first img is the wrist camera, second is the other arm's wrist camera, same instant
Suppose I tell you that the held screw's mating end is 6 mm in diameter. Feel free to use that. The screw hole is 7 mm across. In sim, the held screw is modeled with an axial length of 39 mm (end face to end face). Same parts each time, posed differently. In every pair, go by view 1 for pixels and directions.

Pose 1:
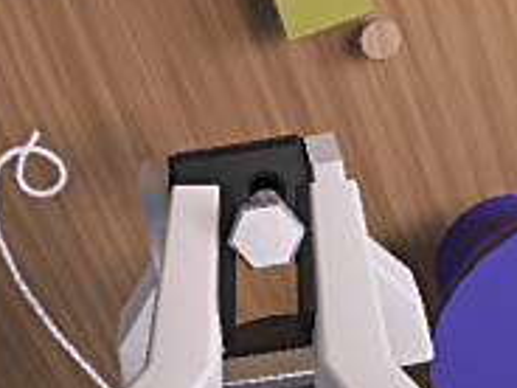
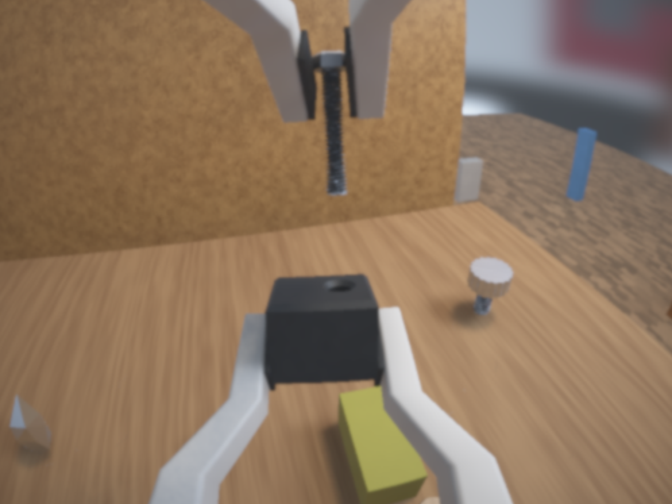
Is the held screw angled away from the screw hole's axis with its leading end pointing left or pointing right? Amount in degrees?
0°
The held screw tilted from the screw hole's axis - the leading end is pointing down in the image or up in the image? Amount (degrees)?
0°
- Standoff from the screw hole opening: 27 mm

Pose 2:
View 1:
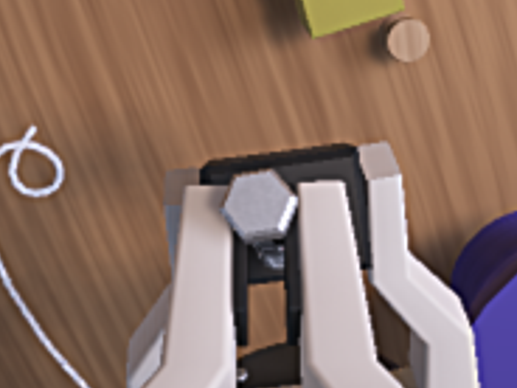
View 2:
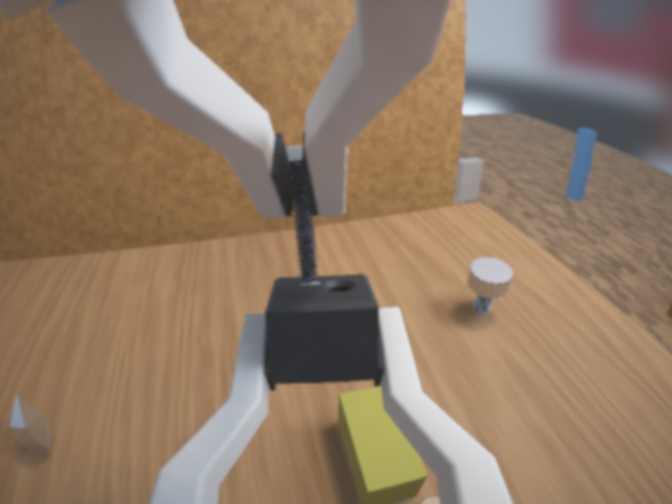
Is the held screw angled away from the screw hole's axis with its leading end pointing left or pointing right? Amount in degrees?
6° right
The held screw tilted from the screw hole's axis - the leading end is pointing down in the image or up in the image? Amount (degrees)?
21° down
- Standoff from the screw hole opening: 3 mm

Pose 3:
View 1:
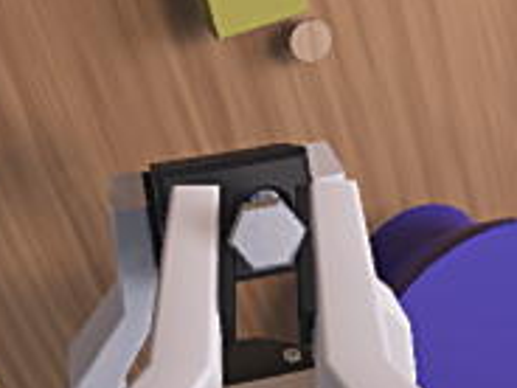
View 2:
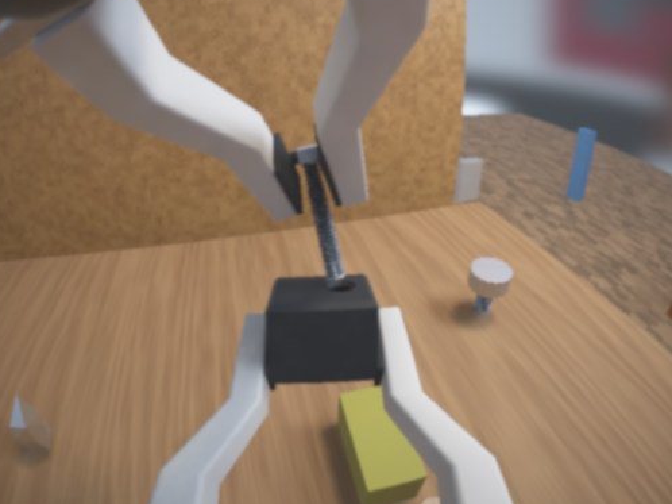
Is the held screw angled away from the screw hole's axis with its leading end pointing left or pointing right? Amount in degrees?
10° right
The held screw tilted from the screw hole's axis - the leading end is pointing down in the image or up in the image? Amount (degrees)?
0°
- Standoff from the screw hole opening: 2 mm

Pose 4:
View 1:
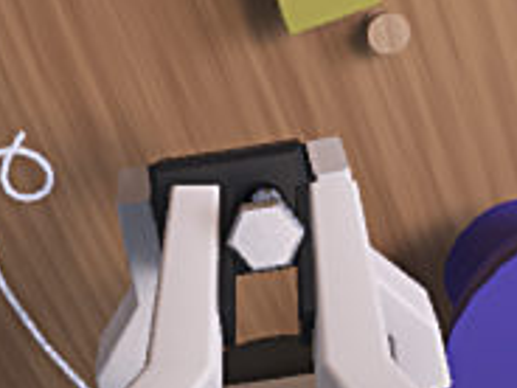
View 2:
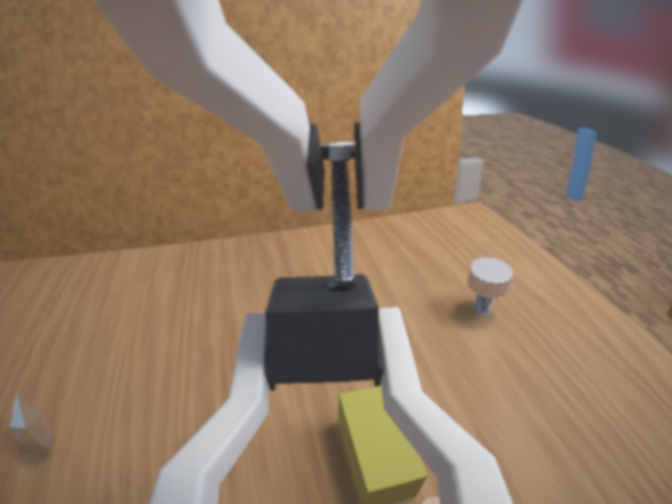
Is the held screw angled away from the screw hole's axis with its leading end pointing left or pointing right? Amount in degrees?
0°
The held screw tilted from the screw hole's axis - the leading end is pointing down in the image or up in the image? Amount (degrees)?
0°
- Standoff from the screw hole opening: 2 mm
